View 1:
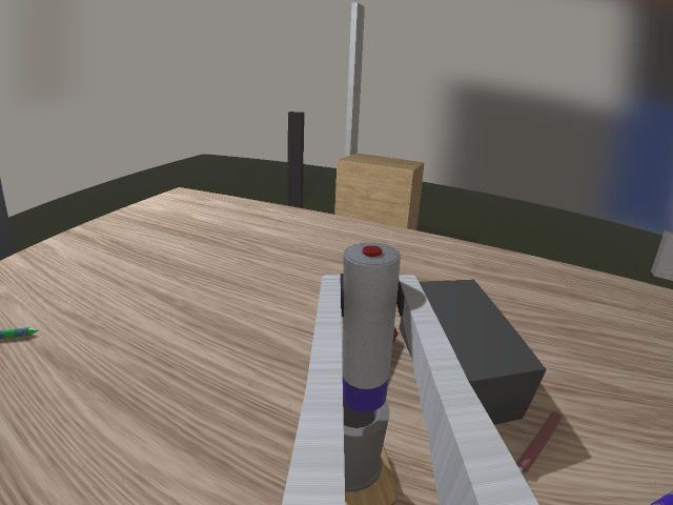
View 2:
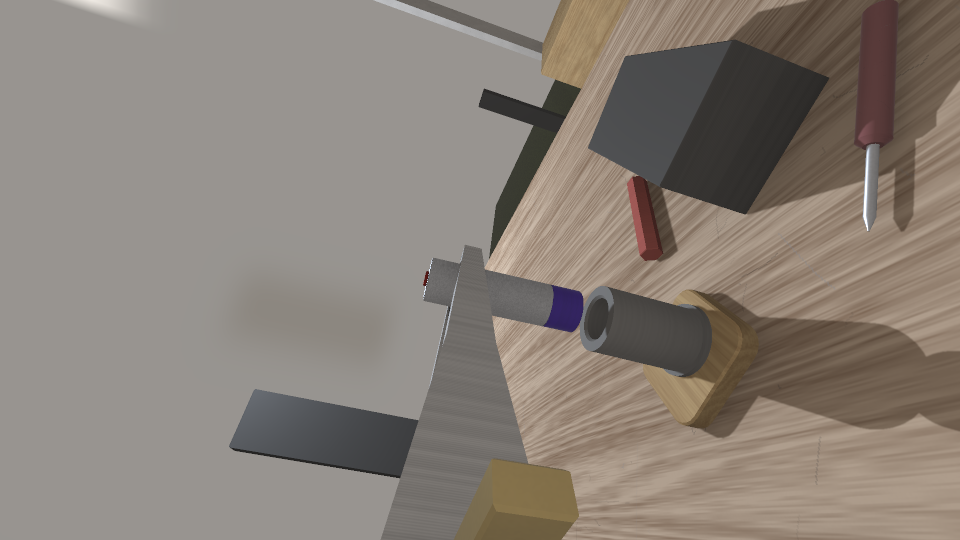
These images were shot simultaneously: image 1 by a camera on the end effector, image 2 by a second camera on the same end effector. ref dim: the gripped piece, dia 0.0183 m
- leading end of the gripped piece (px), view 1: (364, 396)
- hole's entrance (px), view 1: (355, 409)
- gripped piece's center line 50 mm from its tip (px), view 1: (370, 293)
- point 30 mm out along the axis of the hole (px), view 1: (361, 359)
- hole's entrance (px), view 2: (595, 317)
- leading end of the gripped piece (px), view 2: (574, 311)
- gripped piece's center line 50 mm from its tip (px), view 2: (462, 286)
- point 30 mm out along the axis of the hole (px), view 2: (533, 302)
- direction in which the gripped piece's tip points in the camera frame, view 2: [0.97, 0.22, 0.14]
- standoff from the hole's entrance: 12.0 mm
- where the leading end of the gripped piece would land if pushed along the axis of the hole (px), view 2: (599, 318)
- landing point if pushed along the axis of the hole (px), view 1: (361, 414)
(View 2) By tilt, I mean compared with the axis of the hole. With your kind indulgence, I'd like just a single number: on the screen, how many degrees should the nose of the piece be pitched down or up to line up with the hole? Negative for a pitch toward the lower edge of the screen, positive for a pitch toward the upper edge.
-2°
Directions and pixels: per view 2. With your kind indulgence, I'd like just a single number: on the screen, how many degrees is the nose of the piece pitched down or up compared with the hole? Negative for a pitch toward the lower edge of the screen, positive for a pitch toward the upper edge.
+2°
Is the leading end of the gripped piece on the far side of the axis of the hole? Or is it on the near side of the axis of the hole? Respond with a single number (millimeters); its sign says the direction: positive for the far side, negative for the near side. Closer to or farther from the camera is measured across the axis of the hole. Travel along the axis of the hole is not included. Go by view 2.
-3.8
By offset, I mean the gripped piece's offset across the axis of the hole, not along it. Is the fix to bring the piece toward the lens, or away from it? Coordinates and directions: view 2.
Away from the lens, 3.8 mm.
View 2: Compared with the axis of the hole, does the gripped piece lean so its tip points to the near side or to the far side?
near side
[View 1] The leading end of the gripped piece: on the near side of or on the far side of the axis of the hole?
near side
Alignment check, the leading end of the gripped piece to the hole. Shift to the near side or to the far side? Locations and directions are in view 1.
far side
